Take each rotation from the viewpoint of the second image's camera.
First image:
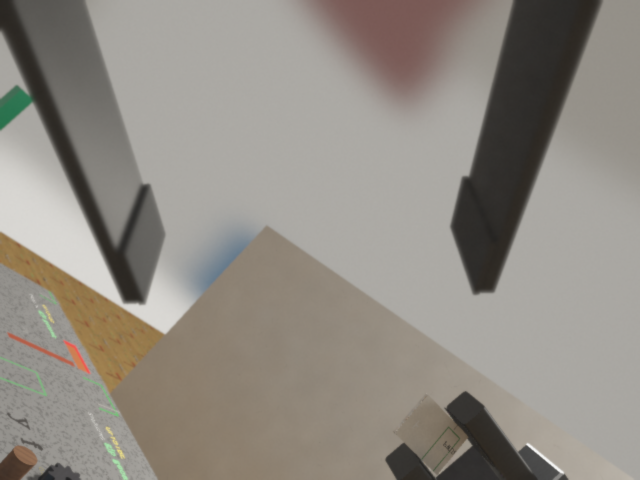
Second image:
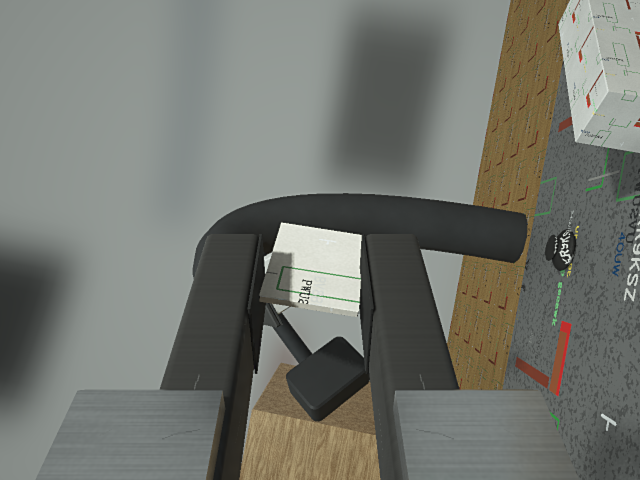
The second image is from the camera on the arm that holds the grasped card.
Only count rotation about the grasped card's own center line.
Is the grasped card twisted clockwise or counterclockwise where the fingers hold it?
Clockwise
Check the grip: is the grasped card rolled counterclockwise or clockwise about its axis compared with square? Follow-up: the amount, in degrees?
Clockwise, 6 deg
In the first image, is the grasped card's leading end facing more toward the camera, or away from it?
Toward
